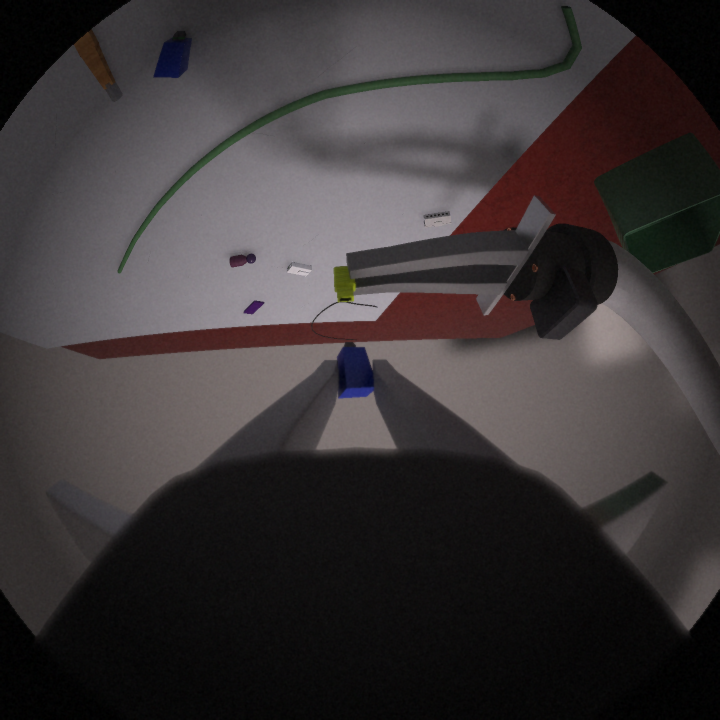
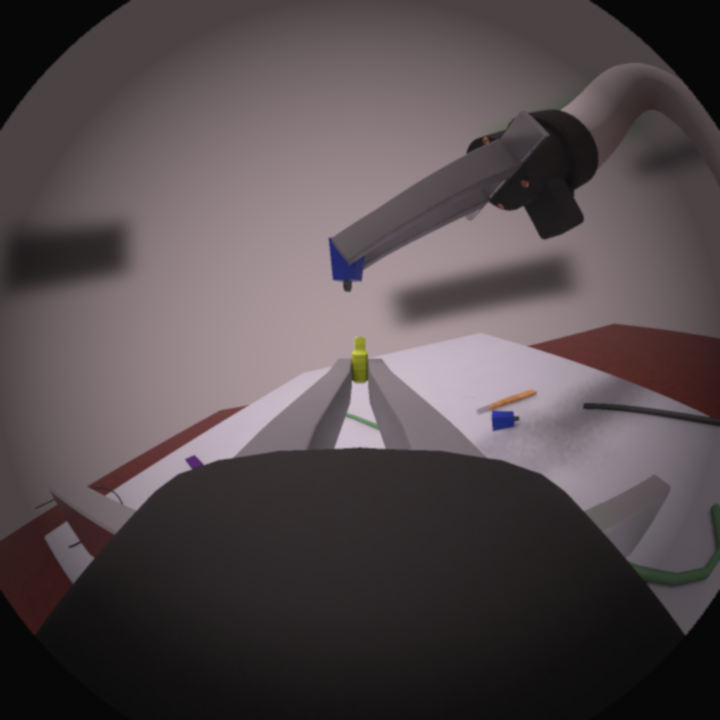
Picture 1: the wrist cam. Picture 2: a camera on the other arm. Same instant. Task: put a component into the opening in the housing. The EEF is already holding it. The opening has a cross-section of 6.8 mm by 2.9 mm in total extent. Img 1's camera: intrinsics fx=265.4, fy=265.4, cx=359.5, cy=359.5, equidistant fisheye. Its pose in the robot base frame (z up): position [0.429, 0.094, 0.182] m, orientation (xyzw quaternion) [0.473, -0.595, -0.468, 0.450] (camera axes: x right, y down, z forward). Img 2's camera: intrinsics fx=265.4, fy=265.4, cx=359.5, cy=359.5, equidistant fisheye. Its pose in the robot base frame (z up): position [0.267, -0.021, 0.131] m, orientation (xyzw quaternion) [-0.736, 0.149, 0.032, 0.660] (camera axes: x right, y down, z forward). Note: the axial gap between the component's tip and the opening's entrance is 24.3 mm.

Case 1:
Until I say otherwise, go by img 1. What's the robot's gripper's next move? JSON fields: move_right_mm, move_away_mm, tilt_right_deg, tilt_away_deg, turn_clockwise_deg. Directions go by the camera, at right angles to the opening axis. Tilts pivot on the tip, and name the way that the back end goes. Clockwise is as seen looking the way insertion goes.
{"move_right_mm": -0.2, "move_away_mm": -6.6, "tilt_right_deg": -5, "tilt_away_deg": 0, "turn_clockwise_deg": -19}

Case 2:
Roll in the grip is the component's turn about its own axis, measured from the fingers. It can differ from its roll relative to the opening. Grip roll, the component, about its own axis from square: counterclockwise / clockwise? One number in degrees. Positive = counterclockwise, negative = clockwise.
-19.1
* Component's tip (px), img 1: (348, 342)
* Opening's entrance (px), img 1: (345, 299)
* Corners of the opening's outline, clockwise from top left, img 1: (339, 298), (351, 297), (351, 300), (339, 301)
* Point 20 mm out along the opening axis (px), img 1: (347, 329)
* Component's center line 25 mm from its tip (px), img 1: (356, 386)
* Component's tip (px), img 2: (347, 291)
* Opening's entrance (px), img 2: (360, 337)
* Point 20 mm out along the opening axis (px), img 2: (360, 299)
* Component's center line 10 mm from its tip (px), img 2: (347, 273)
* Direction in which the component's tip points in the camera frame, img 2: [-0.01, 0.98, 0.20]
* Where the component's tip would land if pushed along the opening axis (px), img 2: (347, 337)
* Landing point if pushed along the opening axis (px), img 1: (346, 306)

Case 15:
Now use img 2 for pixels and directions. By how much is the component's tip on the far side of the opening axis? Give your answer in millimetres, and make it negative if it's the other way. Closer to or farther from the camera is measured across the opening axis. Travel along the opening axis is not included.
-0.1
